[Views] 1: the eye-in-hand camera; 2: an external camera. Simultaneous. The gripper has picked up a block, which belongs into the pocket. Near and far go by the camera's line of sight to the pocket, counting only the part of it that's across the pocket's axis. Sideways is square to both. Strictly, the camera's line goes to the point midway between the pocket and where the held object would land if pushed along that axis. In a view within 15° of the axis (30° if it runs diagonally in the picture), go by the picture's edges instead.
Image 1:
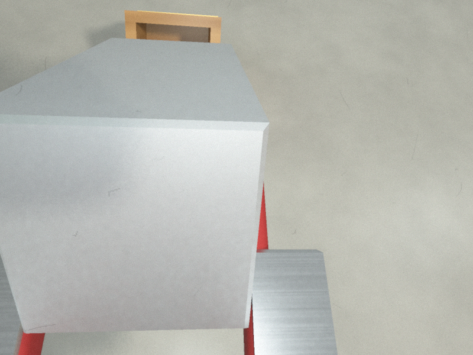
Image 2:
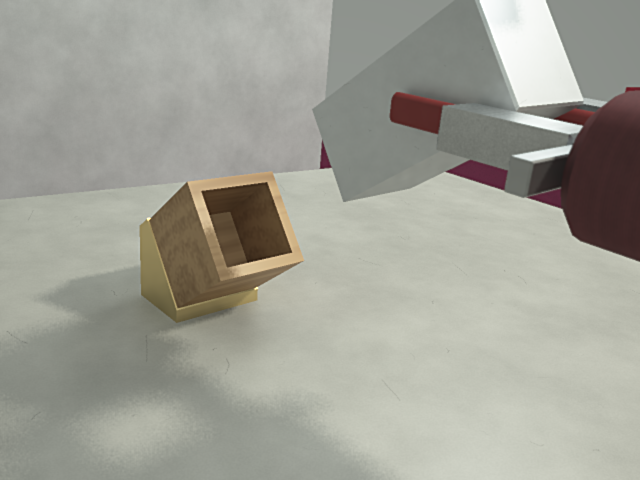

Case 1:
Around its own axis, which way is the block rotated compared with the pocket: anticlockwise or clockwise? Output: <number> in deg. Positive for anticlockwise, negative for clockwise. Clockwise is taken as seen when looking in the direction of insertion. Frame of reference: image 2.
1
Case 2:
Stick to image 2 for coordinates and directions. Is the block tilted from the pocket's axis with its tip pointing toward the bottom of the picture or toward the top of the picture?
up
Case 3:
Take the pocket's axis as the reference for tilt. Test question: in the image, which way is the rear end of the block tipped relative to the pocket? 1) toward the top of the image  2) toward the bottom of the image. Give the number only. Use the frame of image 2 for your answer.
2
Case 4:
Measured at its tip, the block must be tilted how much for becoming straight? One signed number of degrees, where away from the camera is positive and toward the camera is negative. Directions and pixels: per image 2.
-2°
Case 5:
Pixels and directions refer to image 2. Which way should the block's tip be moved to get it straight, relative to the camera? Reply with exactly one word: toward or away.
toward
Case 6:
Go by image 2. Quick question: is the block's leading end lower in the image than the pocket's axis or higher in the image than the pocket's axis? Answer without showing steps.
lower
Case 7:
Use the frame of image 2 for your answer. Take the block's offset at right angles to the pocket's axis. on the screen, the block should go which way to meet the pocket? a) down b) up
b
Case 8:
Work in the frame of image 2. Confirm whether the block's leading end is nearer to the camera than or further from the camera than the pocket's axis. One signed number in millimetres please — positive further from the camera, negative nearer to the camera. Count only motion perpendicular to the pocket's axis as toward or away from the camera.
4.1
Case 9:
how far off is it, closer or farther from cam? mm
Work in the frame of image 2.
farther, 4.1 mm
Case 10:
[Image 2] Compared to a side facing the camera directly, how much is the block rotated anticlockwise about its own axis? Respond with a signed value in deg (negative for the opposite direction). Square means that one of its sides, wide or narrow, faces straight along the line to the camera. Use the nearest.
-17
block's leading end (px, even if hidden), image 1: [173, 98]
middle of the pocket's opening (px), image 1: [173, 63]
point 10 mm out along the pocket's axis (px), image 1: [172, 65]
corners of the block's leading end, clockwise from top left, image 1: [115, 40], [228, 46], [223, 147], [124, 145]
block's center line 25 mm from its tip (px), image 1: [167, 119]
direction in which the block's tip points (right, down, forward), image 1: [-0.08, -0.46, 0.89]
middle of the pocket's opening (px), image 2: [248, 222]
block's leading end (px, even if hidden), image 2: [361, 151]
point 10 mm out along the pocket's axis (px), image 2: [257, 215]
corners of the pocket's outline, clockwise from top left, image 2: [201, 190], [267, 181], [292, 252], [226, 267]
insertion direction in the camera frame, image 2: [-0.57, 0.33, 0.75]
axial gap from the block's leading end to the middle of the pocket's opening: 91.3 mm
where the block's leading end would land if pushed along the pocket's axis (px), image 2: [257, 225]
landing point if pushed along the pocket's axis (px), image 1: [182, 68]
